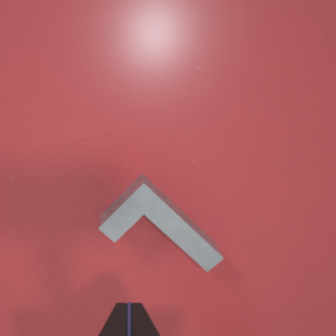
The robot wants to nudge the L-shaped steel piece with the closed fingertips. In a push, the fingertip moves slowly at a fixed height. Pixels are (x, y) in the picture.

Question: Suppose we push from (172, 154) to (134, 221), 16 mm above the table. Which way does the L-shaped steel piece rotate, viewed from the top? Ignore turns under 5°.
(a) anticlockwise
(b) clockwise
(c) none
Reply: a

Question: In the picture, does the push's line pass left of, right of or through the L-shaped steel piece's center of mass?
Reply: Left of it
